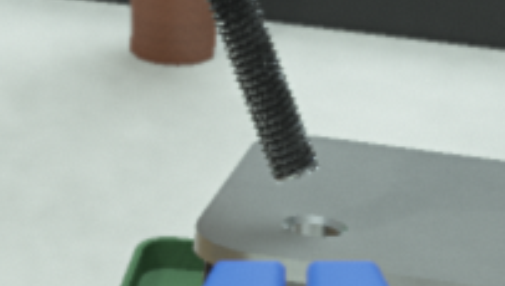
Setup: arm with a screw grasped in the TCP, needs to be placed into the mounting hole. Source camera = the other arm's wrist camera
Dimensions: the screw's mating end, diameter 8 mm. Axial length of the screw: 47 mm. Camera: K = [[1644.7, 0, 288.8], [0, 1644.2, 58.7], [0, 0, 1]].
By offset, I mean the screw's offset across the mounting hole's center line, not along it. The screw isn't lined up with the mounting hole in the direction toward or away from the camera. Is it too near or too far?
Too near

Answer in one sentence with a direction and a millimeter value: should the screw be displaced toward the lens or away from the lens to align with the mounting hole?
It should be displaced 3.1 mm away from the lens.

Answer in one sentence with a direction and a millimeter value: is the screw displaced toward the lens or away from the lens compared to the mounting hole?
It is displaced 3.1 mm toward the lens.

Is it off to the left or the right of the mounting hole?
left

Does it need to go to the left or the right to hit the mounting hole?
right

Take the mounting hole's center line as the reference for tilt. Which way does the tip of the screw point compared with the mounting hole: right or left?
Right

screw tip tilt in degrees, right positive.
26

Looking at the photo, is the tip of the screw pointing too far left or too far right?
It's pointing too far right.
